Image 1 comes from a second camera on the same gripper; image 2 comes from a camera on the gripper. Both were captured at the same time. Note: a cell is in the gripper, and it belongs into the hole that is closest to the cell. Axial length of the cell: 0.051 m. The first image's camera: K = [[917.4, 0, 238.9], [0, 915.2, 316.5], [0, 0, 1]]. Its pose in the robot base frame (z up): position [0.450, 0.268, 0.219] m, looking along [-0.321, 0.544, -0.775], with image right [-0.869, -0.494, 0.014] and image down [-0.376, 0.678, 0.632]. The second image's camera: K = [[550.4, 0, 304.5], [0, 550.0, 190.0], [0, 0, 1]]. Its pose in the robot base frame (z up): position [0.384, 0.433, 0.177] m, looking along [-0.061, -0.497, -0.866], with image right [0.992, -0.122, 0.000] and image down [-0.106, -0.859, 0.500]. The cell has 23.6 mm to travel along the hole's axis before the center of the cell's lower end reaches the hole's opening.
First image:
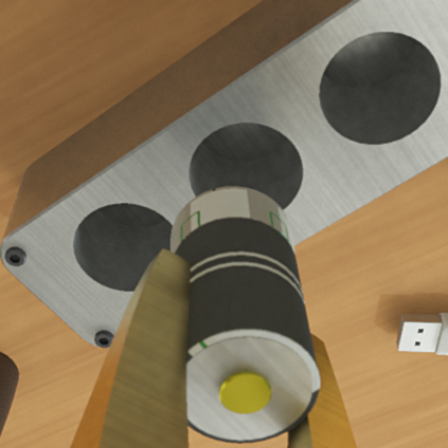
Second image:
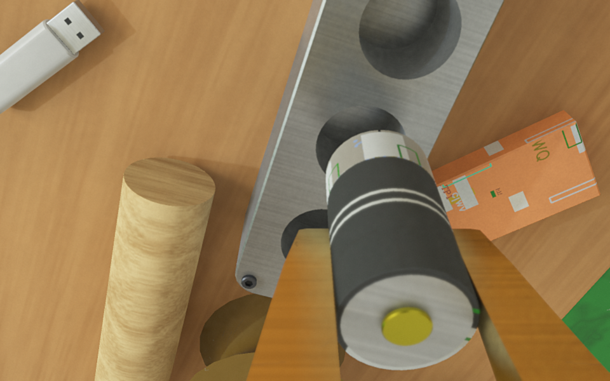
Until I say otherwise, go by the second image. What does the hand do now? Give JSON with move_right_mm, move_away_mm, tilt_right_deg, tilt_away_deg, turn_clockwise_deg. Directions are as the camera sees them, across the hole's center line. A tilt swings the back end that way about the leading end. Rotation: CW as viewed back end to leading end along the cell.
{"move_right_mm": -2.6, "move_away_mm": 3.3, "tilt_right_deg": 1, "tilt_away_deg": -3, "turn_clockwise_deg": 0}
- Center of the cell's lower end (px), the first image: (231, 238)
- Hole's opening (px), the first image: (246, 174)
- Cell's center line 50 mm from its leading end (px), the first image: (245, 390)
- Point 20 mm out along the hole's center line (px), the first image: (247, 221)
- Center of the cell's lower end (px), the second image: (377, 175)
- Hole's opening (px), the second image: (361, 148)
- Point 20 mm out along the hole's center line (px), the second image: (368, 181)
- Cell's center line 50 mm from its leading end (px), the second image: (406, 324)
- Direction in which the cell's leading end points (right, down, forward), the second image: [0.01, -0.55, 0.83]
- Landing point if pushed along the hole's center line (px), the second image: (367, 136)
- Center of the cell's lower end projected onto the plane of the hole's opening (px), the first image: (230, 182)
